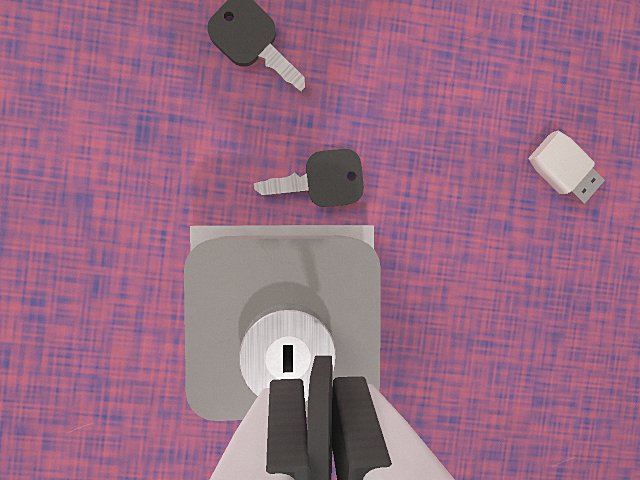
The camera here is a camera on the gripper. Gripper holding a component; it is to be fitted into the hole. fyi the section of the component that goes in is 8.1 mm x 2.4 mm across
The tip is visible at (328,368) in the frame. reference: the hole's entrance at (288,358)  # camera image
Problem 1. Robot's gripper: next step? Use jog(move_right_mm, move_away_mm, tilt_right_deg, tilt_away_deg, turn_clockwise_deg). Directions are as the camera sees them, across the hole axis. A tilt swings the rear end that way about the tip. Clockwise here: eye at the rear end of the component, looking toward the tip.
jog(-11.3, -0.5, 8, 5, 0)
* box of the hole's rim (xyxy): [283, 344, 293, 372]
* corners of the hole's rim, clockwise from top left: (283,344), (293,344), (293,372), (283,372)
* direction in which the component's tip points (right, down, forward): [0.07, 0.03, 1.00]
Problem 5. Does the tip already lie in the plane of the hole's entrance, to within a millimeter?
no
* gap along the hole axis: 12.5 mm
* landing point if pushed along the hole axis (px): (323,353)
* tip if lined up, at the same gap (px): (288,374)
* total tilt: 10°
